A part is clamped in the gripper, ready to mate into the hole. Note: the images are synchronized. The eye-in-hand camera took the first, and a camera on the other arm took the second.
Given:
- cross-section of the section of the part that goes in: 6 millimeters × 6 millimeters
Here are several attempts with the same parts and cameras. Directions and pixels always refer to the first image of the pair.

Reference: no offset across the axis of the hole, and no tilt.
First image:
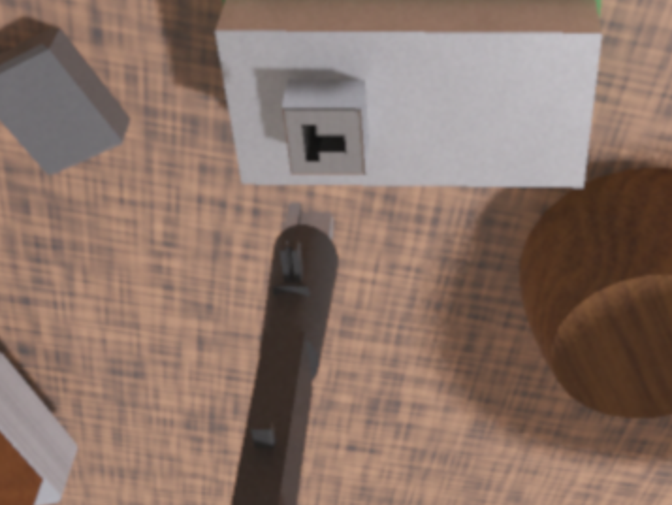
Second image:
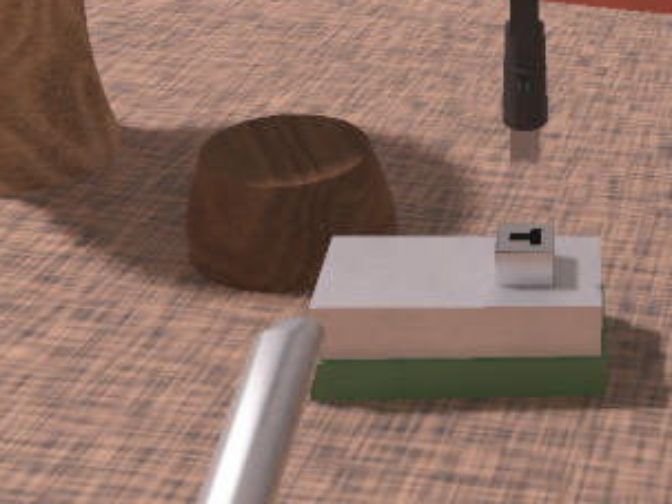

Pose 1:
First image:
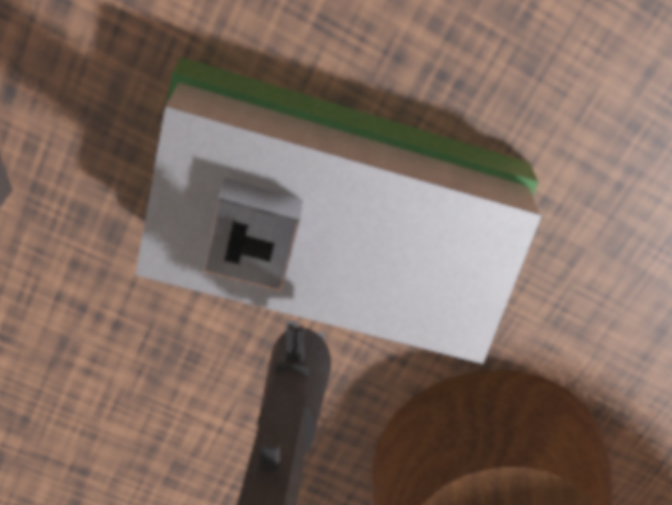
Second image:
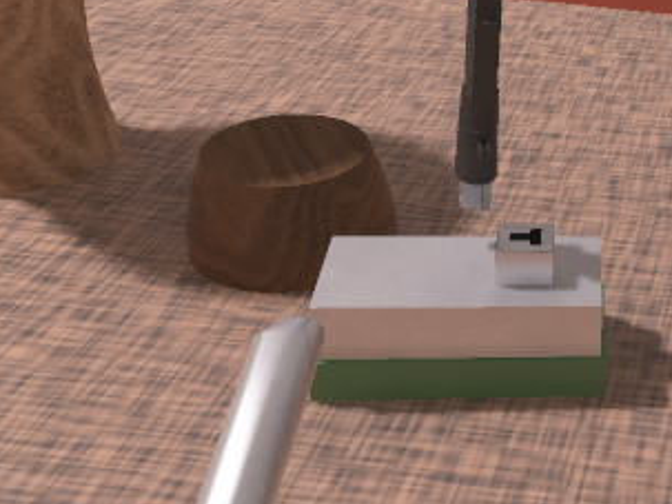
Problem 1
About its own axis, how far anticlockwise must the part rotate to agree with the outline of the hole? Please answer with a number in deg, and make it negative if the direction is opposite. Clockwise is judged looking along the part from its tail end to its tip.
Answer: -13
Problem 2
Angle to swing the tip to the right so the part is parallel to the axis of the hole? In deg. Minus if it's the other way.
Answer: -4

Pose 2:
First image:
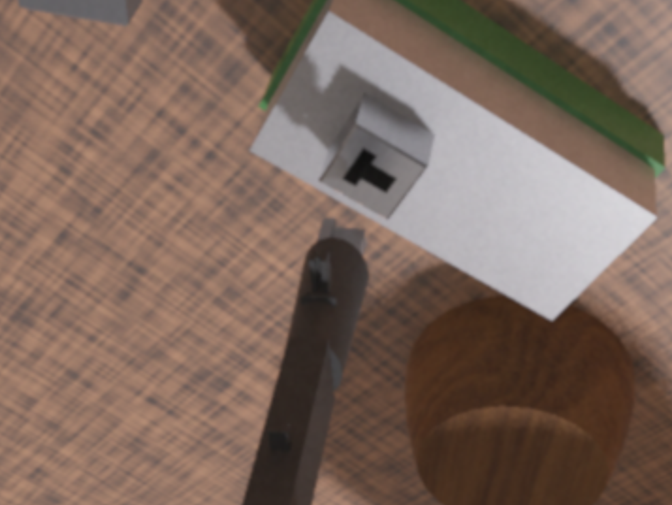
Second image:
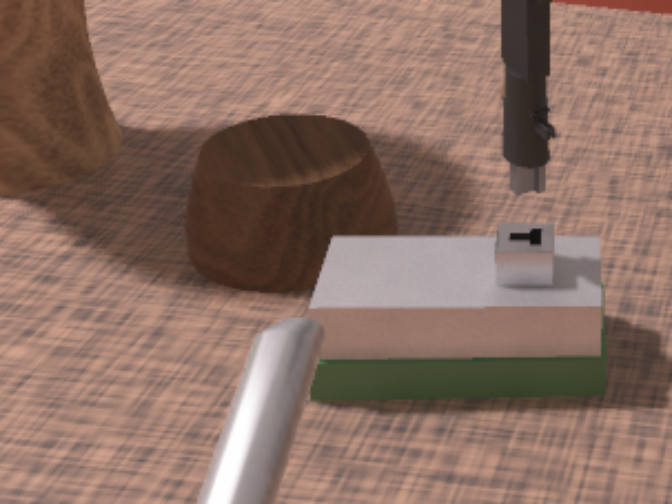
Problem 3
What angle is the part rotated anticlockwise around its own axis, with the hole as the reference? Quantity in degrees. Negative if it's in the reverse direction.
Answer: 32
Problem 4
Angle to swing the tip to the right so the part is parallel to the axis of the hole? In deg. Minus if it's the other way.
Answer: 1

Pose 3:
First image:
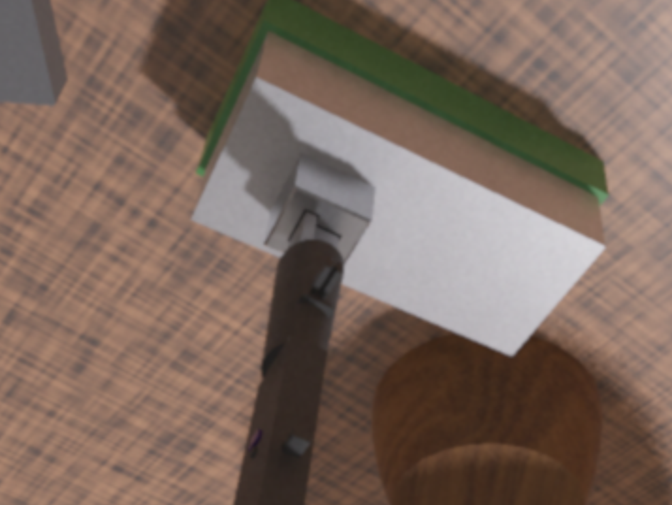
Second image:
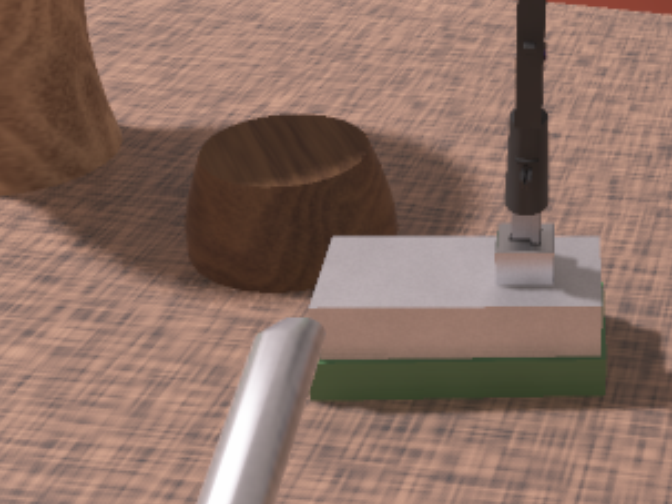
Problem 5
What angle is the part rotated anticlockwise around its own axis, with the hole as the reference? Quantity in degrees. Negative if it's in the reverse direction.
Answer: -1
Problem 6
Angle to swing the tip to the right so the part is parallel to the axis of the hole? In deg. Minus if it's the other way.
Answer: -1

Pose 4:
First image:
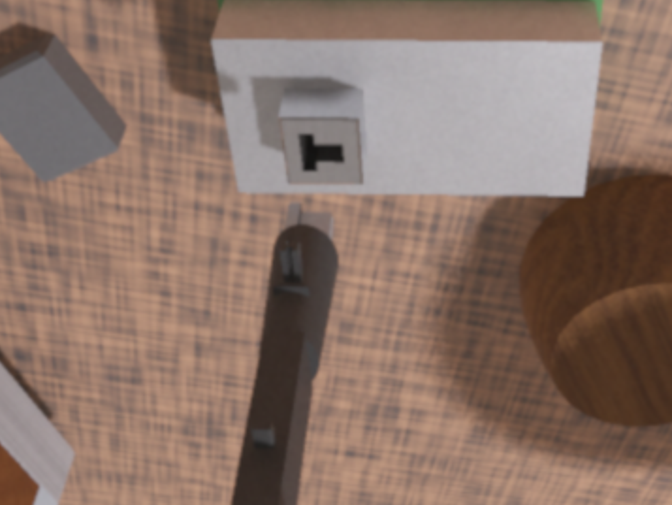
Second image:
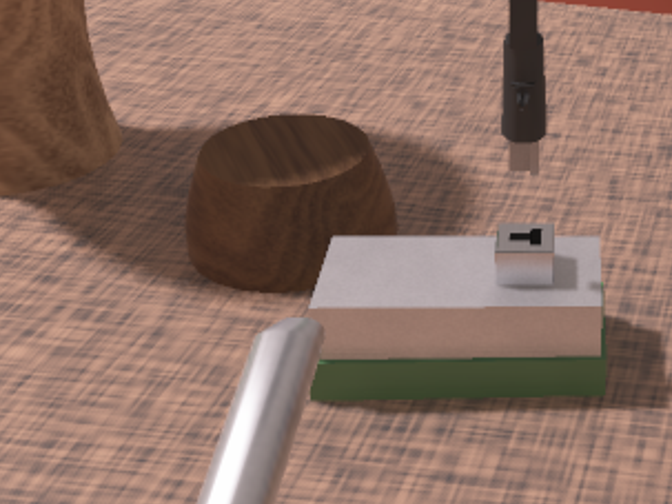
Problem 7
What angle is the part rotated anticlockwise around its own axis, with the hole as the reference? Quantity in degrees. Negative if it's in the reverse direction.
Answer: 0
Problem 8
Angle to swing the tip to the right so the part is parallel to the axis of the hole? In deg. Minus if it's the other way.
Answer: 0
